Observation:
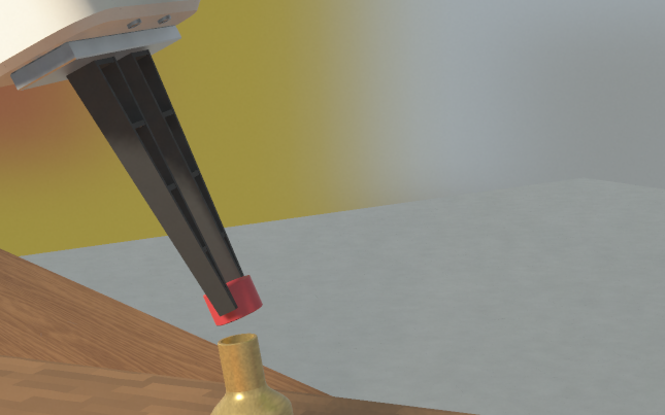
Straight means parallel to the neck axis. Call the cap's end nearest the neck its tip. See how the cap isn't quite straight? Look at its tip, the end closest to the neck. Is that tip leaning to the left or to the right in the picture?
Right
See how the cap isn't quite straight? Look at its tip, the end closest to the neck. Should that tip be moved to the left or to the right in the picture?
Left
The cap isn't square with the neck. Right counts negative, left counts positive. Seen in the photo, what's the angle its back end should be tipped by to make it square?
-14°
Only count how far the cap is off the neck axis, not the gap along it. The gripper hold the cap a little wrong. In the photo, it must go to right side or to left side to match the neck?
Left side
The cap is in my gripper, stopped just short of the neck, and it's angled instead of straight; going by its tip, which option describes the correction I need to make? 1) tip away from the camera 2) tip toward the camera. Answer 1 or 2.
1
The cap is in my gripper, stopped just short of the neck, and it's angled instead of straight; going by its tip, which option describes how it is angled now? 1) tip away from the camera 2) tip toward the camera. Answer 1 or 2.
2
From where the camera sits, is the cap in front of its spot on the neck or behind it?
behind
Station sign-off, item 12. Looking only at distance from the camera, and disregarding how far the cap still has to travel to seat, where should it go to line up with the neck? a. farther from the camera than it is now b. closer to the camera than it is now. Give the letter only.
b
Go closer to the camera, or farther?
Closer.
